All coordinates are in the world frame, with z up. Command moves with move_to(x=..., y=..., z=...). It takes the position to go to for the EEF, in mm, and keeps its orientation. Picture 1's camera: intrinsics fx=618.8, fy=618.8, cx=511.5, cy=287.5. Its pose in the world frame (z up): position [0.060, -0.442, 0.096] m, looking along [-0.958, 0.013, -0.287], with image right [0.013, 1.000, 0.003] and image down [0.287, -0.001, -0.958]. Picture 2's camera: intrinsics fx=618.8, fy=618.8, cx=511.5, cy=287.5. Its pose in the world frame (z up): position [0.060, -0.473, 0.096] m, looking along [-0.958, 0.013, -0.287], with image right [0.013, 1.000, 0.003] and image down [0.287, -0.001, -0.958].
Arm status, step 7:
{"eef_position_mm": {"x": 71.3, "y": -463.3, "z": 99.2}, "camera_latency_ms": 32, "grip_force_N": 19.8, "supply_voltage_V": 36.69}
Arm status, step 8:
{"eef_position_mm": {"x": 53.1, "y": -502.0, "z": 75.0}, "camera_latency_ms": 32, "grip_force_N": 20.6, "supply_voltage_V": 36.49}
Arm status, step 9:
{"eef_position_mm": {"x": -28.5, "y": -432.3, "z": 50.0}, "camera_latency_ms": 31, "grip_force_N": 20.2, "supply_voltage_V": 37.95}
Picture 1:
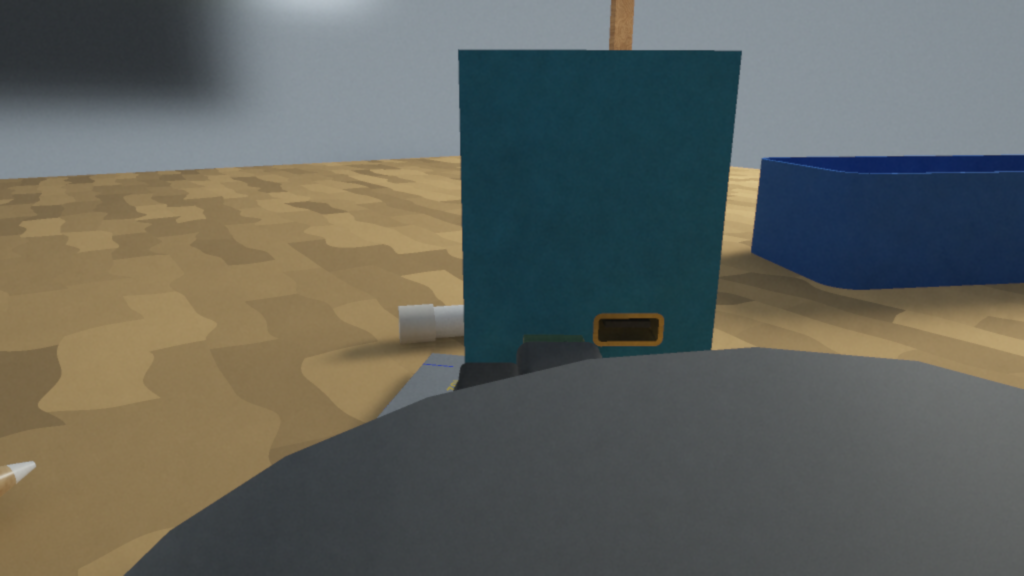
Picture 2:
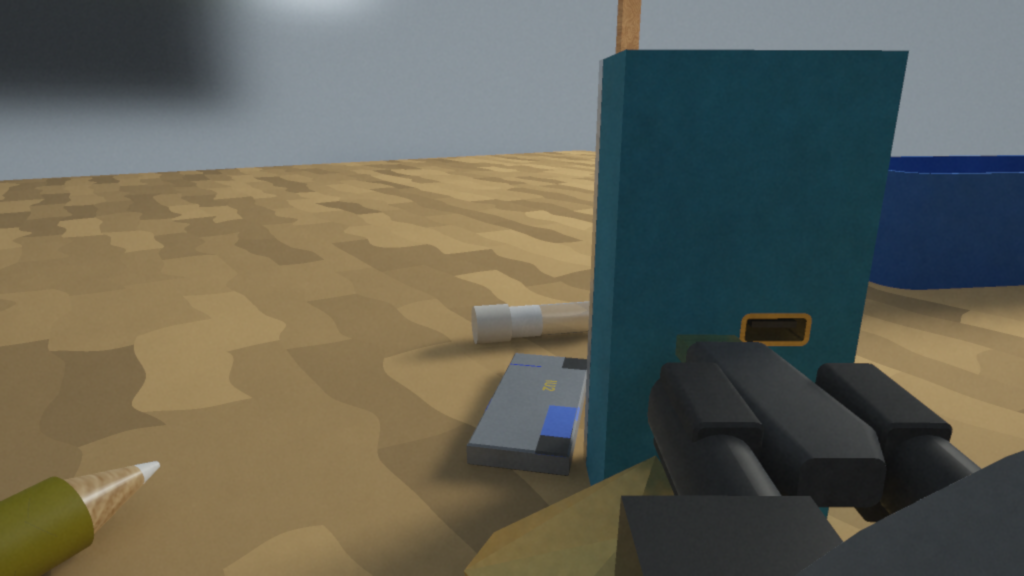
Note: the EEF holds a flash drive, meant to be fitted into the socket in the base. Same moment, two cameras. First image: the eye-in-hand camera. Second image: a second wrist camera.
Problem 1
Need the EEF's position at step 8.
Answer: {"x": 53.1, "y": -502.0, "z": 75.0}
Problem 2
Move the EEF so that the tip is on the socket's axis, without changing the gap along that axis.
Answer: move_to(x=-28.5, y=-415.9, z=51.3)
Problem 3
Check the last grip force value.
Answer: 20.2 N
